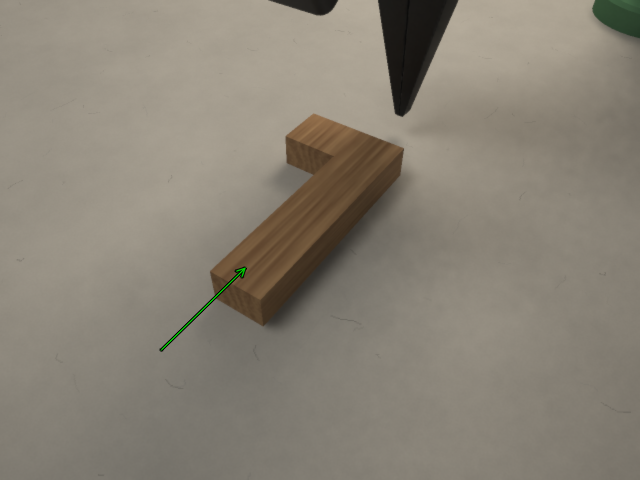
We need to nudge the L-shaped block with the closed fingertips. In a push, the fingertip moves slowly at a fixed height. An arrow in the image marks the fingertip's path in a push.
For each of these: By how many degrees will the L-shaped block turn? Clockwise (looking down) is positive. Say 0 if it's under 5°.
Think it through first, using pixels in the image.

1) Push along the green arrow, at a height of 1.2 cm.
Center of mass: (319, 200)
Path: (161, 349) to (244, 268)
The line of the push goes through the center of mass.
That leaves almost no lever to turn it.
Answer: 0
